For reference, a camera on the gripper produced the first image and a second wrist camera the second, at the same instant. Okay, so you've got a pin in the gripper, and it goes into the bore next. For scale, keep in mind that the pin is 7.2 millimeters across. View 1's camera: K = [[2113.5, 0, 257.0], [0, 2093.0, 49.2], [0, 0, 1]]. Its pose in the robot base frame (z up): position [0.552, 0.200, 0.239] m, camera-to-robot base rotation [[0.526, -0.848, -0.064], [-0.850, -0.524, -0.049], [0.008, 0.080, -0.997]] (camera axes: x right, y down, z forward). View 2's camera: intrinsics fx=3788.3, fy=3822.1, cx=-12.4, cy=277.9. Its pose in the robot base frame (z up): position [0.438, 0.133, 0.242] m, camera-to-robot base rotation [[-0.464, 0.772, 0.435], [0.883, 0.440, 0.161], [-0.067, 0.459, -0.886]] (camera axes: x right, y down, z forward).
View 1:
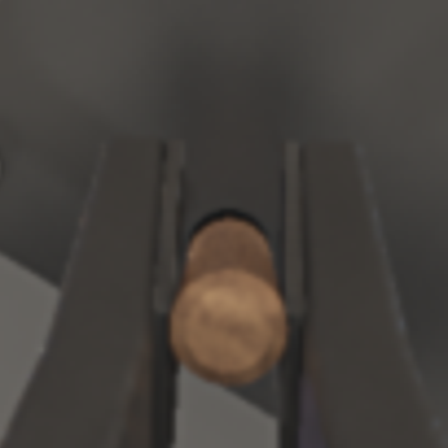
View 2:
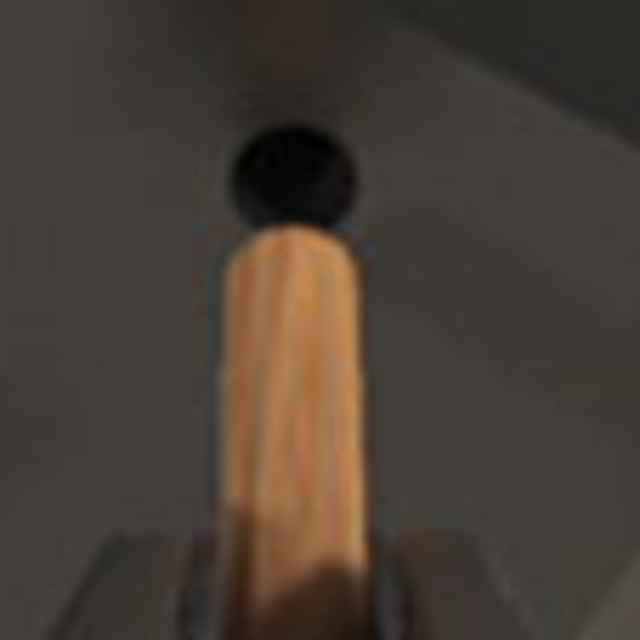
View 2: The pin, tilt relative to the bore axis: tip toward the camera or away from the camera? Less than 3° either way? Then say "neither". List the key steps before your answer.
If it were straight, the pin would be seen about 27° from end-on
It's seen about 33° from end-on
Its tail end leans 33 - 27 = 6° away from the camera, so its tip points toward the camera
So: toward

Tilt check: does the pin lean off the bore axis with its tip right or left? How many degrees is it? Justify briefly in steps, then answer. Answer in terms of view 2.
Tip at (290, 274)
30 mm back along its center line: (293, 607)
If it were straight, that would be at (293, 553)
The difference has a component of 0.6 px left
At about 20.13 px/mm, that's 0.6 / 20.13 = 0.0 mm
Its tail end leans asin(0.0 / 30) = 0° that way
So: 0°

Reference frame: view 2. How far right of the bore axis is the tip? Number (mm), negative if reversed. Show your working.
Tip at (290, 274), bore at (293, 183)
Gap along the axis ≈ 10.0 mm
Pushed straight in, it lands at (290, 195)
Its miss has a component of 3.1 px left
Scale that way ≈ 17.03 px/mm
Offset = 3.1 / 17.03 = 0.2 mm
So: -0.2

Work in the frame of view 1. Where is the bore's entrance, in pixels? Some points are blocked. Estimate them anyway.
(228, 248)

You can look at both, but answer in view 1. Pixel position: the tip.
(229, 259)

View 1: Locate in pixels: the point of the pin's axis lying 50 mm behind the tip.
(228, 313)

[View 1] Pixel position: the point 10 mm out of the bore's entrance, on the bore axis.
(227, 267)

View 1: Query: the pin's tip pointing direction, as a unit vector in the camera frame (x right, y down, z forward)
[-0.01, 0.03, 1.00]

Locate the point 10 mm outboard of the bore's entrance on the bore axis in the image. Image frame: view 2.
(293, 261)

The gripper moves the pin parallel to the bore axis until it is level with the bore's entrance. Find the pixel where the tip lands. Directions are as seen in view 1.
(230, 240)
